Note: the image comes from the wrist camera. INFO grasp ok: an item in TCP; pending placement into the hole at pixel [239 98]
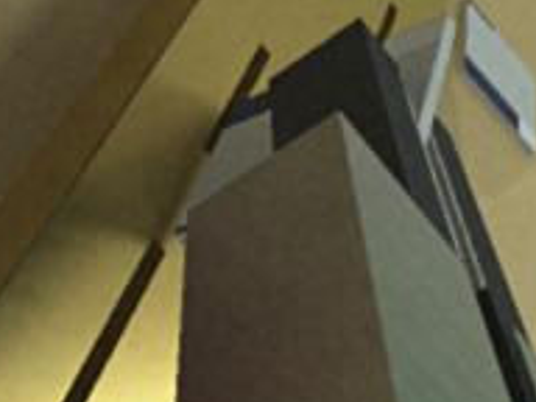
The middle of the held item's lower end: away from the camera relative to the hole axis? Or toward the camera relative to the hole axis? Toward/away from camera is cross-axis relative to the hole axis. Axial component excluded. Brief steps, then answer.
Leading end at (210, 171), hole at (239, 98)
Gap along the axis ≈ 1.6 mm
Pushed straight in, it lands at (201, 175)
Its miss has a component of 64.4 px toward the camera
Scale that way ≈ 4.62 px/mm
Offset = 64.4 / 4.62 = 13.9 mm
=> Toward

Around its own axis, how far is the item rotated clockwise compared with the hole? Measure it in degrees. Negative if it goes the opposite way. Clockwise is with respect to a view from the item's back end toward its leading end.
-3
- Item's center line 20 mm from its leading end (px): (344, 118)
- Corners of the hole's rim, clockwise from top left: (260, 42), (270, 55), (214, 162), (202, 147)
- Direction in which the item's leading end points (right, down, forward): [-0.77, 0.33, 0.54]
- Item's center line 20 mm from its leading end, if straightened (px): (345, 118)
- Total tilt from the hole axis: 1 degree
